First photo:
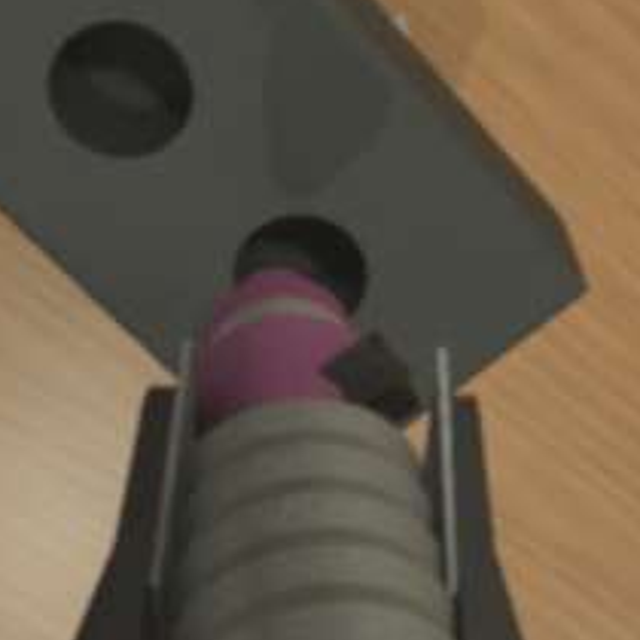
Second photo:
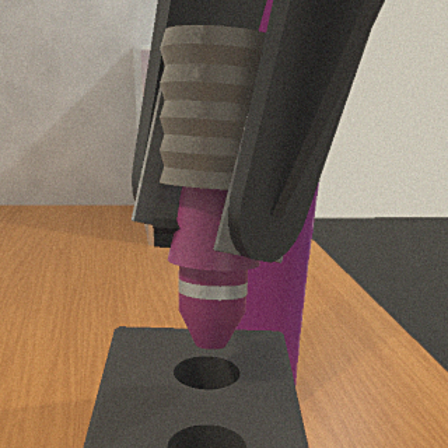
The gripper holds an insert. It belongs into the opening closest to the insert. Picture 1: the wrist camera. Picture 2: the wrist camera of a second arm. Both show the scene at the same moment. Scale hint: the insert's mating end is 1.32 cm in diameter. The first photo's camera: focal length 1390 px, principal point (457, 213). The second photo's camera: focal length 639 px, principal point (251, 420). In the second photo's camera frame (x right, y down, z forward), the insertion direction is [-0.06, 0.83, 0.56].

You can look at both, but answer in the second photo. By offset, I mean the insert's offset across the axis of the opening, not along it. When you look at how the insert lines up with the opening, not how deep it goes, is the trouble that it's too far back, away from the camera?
No
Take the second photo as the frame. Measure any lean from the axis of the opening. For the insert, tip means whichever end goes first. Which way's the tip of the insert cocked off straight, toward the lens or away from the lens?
Toward
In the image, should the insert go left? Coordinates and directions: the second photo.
Yes
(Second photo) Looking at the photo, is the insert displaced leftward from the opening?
No
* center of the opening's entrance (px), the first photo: (300, 276)
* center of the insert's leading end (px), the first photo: (273, 293)
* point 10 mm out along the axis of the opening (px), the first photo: (297, 319)
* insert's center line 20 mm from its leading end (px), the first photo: (288, 421)
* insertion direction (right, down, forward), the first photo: [-0.07, -0.37, 0.92]
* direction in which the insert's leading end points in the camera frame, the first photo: [-0.18, -0.51, 0.84]
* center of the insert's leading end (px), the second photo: (210, 345)
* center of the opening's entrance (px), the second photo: (207, 372)
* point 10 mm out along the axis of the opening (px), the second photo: (208, 329)
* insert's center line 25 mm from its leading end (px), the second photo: (215, 214)
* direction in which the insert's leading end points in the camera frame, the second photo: [-0.06, 0.92, 0.40]
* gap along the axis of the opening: 8.0 mm
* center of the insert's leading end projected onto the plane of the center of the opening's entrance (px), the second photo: (209, 379)
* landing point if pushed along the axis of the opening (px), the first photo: (277, 260)
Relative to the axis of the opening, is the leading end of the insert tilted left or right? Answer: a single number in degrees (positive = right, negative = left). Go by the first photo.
-7
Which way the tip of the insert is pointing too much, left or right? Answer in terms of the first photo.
It points too much to the left.
